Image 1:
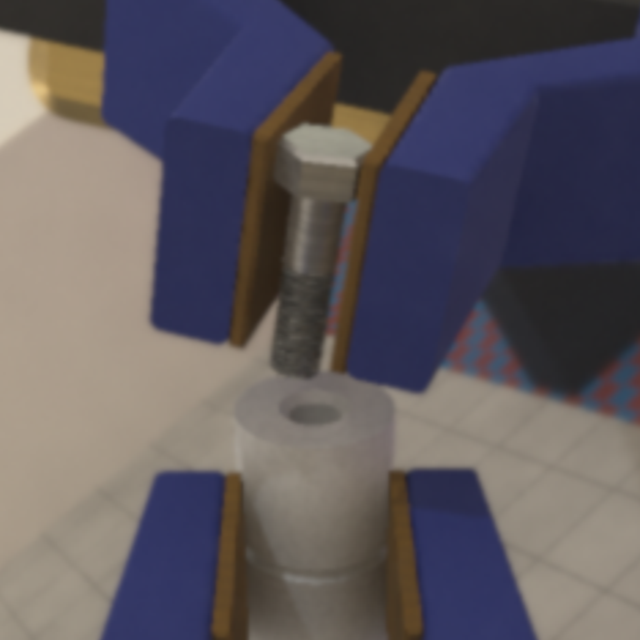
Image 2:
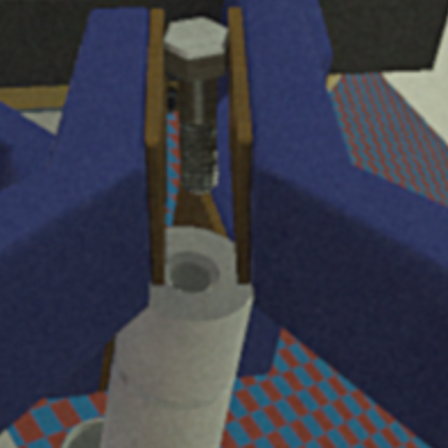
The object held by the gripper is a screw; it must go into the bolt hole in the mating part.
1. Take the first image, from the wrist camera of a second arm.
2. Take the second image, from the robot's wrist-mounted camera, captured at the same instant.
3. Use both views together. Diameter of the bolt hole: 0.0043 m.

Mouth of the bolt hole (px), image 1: (314, 407)
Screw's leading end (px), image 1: (294, 368)
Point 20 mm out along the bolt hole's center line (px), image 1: (311, 168)
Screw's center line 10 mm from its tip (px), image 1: (312, 246)
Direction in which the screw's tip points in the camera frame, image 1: [-0.13, 0.84, 0.53]
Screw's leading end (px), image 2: (198, 181)
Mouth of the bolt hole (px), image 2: (191, 271)
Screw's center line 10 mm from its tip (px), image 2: (197, 102)
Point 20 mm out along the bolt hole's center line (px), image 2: (220, 112)
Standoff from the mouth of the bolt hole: 6.6 mm
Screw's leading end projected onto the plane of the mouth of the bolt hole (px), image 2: (190, 230)
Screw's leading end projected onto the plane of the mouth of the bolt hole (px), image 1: (296, 444)
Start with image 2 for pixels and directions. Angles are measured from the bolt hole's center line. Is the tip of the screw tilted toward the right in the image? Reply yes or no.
yes
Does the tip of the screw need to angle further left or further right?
Further left
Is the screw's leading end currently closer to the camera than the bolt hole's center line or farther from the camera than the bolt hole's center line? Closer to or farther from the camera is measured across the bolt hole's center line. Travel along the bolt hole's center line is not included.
Farther
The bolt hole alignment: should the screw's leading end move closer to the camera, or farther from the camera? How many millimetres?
6.0 mm closer
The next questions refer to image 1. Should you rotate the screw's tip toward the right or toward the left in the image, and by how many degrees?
Toward the right, 8°
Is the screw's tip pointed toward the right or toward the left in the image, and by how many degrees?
Toward the left, 8°
